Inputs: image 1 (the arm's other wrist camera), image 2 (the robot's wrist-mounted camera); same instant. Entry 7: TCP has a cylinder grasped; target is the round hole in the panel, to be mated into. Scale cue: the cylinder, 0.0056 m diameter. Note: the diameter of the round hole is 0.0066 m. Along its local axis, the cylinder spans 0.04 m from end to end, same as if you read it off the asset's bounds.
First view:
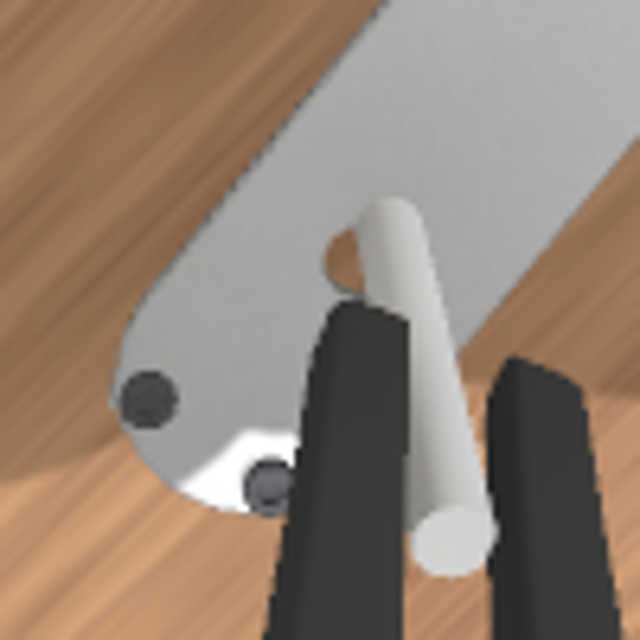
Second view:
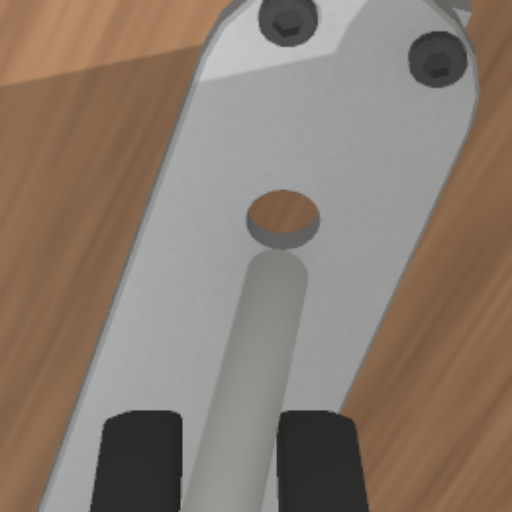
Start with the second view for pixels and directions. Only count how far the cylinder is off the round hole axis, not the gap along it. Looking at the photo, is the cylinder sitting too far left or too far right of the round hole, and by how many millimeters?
Too far left, 1 mm

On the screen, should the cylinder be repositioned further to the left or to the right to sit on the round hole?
It should be repositioned further to the right.

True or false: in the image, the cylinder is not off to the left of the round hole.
False

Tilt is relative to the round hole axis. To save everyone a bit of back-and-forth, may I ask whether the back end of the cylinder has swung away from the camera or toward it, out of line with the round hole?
Toward

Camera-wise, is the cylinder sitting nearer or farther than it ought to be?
farther

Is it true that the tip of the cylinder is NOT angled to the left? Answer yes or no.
yes

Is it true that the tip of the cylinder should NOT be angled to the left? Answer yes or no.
no

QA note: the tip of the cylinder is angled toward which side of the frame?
Right
